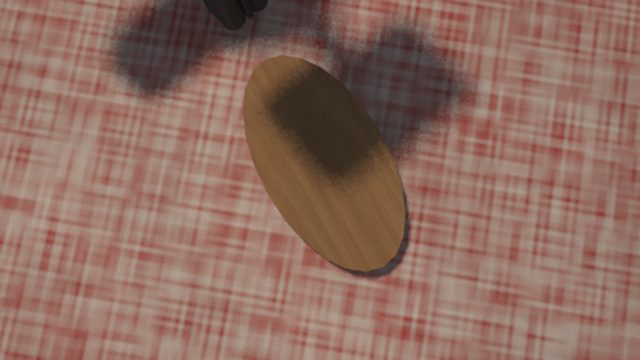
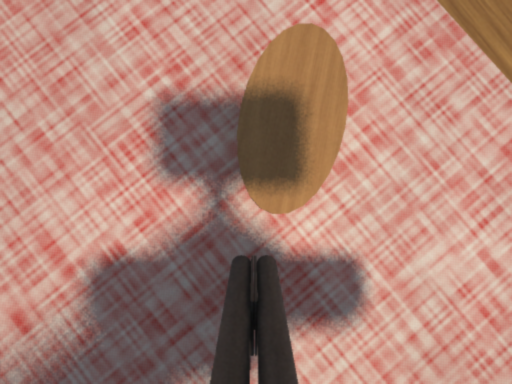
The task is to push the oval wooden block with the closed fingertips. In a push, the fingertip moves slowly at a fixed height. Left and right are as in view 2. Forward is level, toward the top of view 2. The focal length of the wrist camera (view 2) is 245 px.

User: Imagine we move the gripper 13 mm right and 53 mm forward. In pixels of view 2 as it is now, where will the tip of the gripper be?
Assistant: [279, 170]

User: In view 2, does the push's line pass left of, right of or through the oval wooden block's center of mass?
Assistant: Through it

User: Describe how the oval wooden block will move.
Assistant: It slides along with almost no turn.

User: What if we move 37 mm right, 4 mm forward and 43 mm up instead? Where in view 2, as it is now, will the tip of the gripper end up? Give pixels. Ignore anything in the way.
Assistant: [370, 301]
